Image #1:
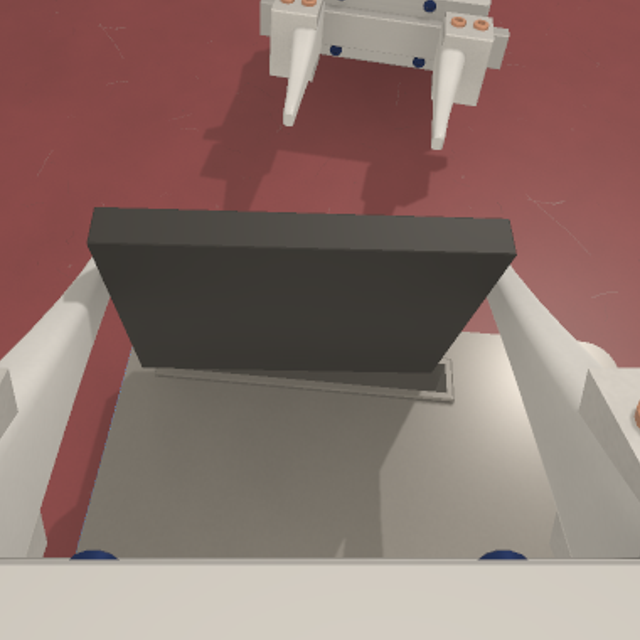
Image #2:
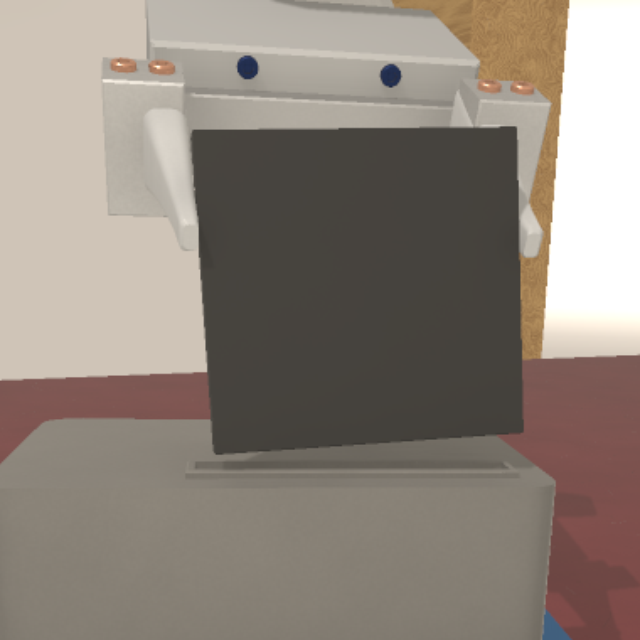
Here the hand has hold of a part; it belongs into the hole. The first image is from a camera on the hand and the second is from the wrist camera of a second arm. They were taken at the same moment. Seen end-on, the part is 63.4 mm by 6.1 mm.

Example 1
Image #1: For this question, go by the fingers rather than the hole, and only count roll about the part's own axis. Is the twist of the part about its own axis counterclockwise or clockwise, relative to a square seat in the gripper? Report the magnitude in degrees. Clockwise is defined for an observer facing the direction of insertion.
0°
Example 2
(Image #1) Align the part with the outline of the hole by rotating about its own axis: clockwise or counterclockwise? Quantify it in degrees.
Clockwise, 5°
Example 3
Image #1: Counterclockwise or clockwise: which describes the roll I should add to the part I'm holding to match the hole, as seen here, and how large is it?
Clockwise, 5°.
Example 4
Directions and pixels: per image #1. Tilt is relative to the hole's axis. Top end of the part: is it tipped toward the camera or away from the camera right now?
toward
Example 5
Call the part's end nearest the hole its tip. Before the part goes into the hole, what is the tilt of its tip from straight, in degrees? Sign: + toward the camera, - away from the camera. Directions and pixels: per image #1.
-7°
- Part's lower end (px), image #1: (288, 356)
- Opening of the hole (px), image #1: (304, 365)
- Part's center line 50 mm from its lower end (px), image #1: (300, 260)
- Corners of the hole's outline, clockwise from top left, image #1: (169, 339), (445, 364), (447, 393), (162, 367)
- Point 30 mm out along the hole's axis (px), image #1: (305, 300)
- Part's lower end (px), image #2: (370, 442)
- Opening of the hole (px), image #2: (352, 465)
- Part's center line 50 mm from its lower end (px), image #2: (358, 187)
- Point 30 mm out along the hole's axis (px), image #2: (356, 316)
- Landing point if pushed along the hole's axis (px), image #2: (369, 465)
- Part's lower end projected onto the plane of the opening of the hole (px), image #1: (288, 365)
